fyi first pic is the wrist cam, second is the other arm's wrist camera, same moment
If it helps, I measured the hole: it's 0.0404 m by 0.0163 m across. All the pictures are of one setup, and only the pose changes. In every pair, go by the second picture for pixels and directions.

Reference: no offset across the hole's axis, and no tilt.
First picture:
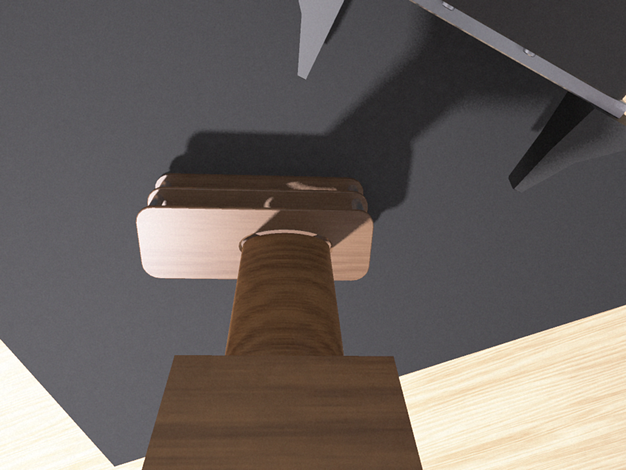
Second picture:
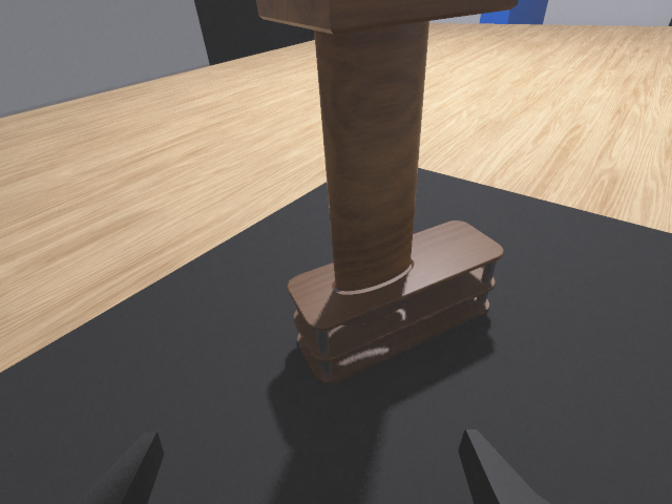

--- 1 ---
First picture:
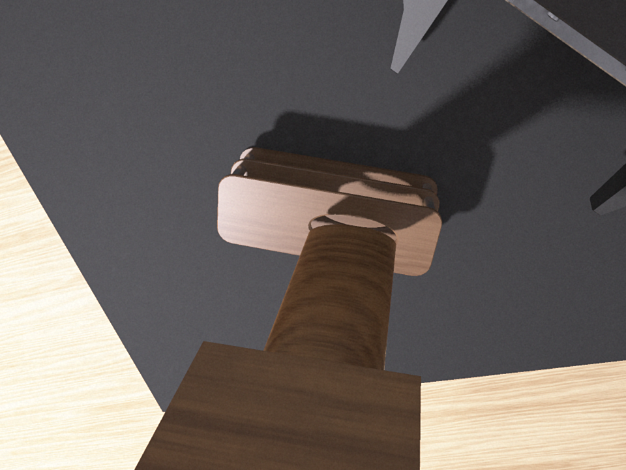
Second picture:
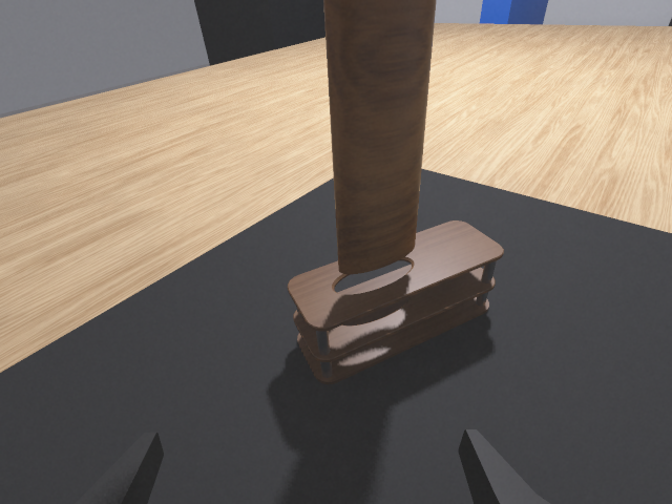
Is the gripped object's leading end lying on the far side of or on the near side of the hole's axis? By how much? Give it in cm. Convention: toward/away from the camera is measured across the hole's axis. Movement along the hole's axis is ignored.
Near side, 0.27 cm
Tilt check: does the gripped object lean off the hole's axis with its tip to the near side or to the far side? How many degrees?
Near side, 3°
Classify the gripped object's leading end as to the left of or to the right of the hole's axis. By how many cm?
Right, 0.18 cm
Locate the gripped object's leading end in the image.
[378, 256]

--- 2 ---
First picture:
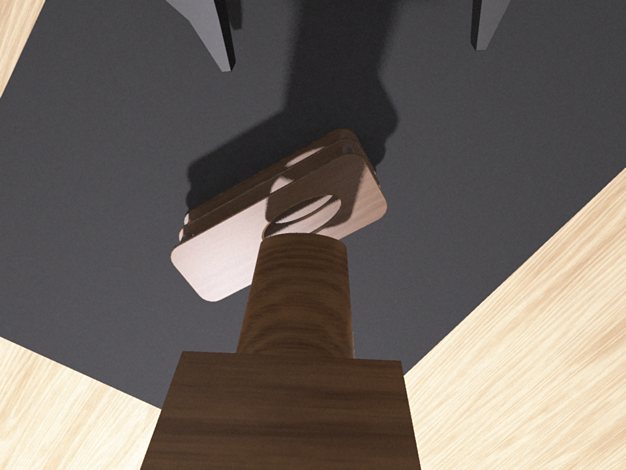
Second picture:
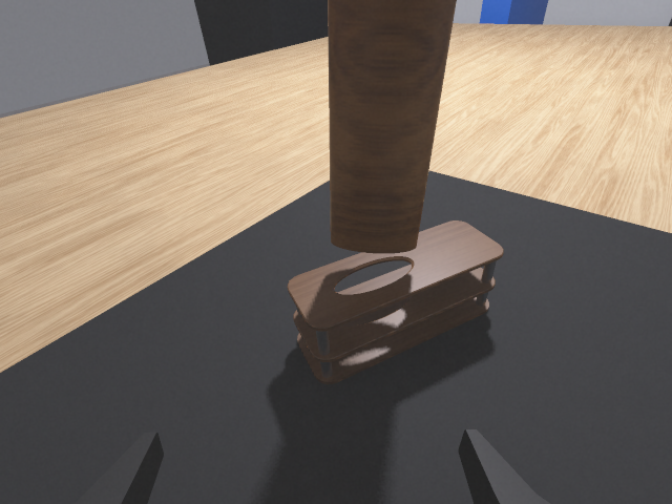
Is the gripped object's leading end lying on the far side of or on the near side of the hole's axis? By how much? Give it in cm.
Far side, 0.68 cm
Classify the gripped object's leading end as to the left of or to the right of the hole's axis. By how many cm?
Left, 0.04 cm
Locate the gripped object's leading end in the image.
[373, 243]

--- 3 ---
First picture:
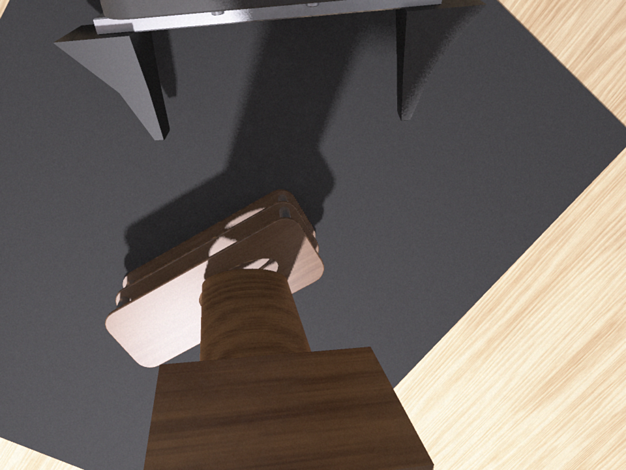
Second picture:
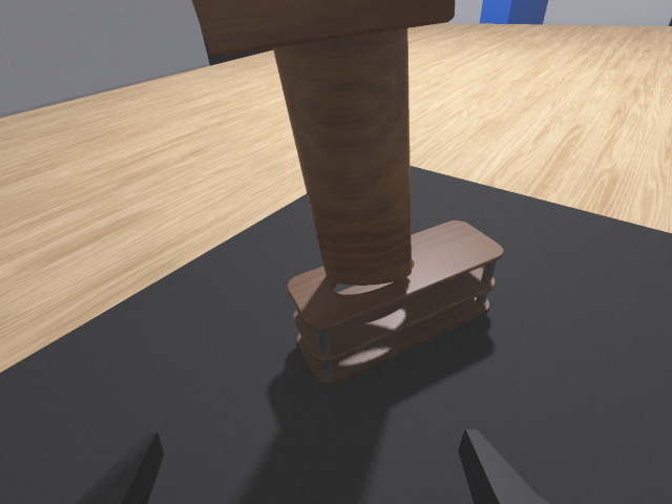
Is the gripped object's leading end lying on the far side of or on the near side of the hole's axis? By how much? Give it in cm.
Near side, 0.16 cm
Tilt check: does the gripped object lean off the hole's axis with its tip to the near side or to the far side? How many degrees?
Far side, 5°
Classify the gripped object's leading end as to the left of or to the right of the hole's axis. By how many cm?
Left, 0.27 cm
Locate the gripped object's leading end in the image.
[368, 273]

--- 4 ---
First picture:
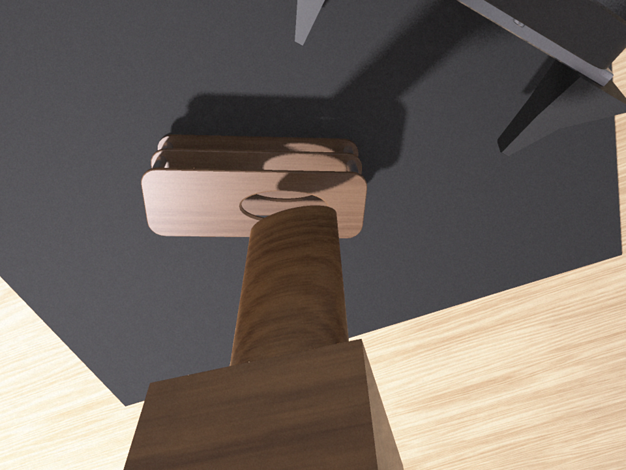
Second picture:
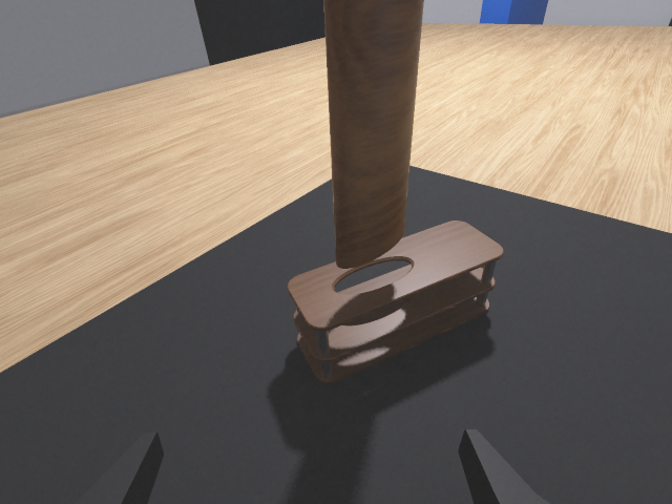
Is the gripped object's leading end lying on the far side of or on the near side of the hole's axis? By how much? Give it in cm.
Near side, 0.60 cm
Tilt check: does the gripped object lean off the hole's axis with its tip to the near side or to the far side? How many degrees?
Near side, 1°
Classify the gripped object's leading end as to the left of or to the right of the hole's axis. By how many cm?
Left, 0.10 cm
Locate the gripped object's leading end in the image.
[371, 245]
